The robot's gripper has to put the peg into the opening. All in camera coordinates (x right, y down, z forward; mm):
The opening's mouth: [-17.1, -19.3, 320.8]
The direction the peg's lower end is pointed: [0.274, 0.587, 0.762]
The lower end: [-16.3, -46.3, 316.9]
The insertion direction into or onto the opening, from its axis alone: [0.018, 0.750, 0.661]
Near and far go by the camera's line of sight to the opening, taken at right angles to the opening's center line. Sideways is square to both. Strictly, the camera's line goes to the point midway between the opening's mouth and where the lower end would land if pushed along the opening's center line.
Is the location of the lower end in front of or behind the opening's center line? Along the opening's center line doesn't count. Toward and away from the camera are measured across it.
behind

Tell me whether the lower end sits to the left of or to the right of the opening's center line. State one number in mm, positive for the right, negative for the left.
+2

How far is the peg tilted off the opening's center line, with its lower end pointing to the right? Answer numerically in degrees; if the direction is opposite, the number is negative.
+16

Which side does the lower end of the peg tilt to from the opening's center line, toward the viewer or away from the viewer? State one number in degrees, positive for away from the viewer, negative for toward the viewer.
+10
